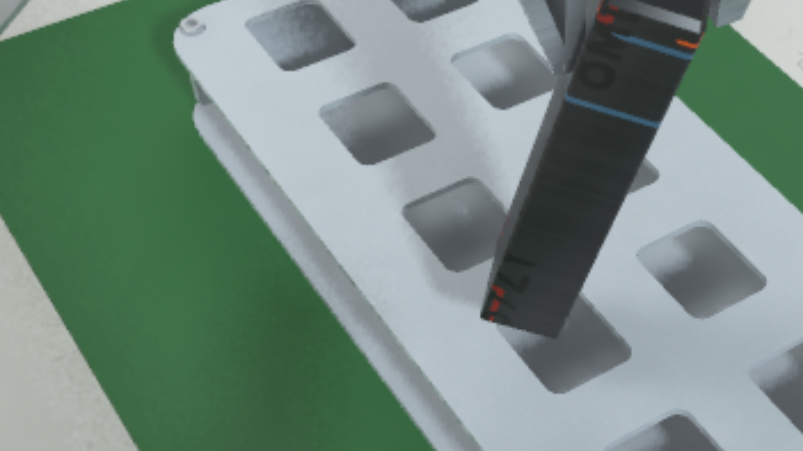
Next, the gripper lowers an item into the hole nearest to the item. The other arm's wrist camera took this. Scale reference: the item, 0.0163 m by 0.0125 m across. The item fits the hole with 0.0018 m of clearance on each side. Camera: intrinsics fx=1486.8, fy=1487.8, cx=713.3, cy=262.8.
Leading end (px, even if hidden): [527, 289]
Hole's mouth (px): [563, 337]
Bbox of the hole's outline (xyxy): [489, 281, 638, 399]
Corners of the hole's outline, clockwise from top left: [489, 321], [571, 281], [638, 355], [554, 399]
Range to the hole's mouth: 24.6 cm
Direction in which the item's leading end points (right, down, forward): [-0.32, 0.52, 0.79]
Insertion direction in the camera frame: [-0.05, 0.69, 0.72]
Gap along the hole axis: 13.8 mm
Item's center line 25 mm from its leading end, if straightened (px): [520, 172]
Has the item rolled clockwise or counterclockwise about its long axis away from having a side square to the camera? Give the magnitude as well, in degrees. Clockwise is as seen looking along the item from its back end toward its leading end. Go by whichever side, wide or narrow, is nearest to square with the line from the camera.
9 deg counterclockwise
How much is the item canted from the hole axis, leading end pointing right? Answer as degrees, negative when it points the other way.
-14
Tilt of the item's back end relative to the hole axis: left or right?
Right
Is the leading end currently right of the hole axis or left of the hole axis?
Left
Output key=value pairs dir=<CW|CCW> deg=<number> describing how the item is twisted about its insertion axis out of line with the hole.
dir=CW deg=42
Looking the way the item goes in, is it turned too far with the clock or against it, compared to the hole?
With it
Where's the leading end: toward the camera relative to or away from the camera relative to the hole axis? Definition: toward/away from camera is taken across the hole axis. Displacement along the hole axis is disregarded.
Toward
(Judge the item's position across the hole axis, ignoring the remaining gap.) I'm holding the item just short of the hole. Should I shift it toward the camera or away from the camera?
I should shift it away from the camera.
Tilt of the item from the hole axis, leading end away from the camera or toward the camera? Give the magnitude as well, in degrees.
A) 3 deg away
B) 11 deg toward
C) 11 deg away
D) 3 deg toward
C
